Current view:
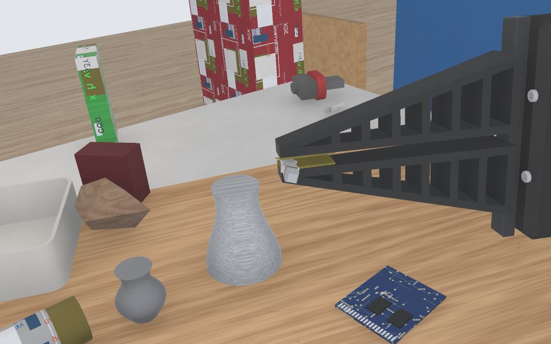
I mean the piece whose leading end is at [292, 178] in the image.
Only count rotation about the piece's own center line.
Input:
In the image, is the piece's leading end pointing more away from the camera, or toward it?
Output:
toward
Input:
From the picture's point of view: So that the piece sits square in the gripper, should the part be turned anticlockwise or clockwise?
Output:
anticlockwise
